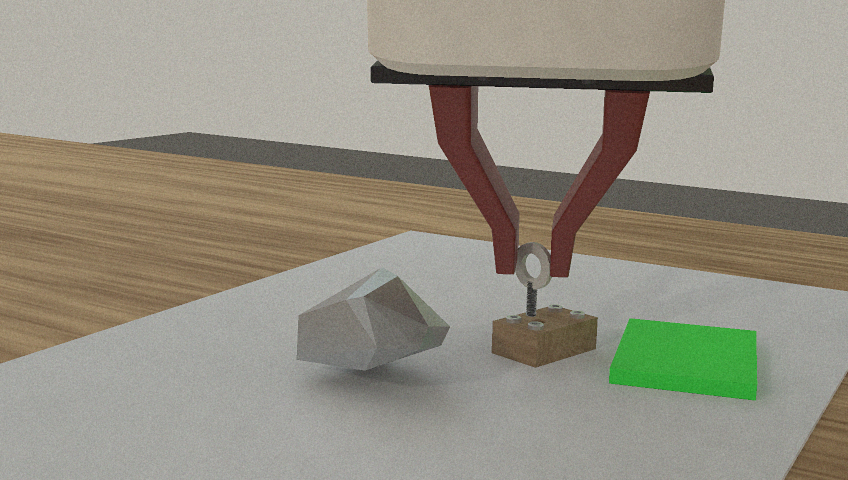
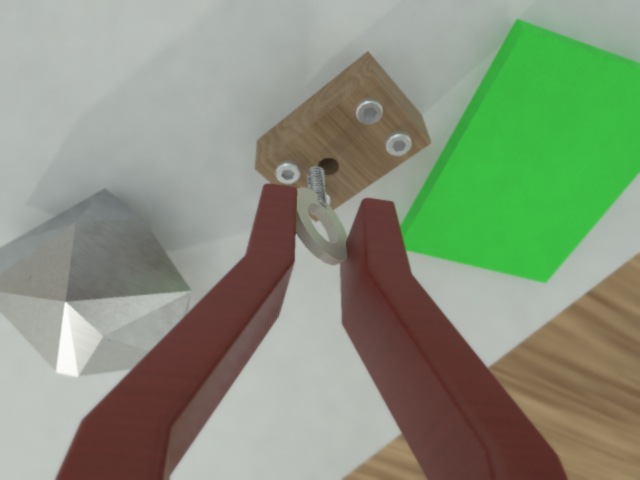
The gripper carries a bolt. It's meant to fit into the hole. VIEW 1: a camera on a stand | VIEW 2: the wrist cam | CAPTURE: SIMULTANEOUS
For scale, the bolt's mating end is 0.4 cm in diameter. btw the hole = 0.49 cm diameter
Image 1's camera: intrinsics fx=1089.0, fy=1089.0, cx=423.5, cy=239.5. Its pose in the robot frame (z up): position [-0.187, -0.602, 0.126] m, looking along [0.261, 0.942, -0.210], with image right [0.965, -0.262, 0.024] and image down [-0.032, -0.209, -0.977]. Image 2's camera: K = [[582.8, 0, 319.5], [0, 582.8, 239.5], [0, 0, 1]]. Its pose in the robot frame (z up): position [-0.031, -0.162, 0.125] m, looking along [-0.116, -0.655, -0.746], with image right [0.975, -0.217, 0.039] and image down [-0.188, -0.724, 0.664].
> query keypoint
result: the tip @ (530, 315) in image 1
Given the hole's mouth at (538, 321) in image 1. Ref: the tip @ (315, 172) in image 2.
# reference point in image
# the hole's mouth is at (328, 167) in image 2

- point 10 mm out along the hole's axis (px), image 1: (540, 295)
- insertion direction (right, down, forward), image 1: [-0.02, 0.98, 0.21]
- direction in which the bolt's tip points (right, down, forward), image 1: [-0.02, 0.98, 0.21]
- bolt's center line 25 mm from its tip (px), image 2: (320, 246)
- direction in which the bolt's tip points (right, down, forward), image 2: [-0.04, -0.66, 0.75]
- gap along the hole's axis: 2.1 mm
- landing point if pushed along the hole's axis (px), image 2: (315, 167)
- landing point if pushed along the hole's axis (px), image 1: (530, 321)

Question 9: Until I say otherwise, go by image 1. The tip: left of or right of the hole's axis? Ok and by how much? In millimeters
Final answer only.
left, 3.0 mm

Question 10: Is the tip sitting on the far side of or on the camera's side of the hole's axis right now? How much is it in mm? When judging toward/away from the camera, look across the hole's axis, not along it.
camera's side, 0.4 mm
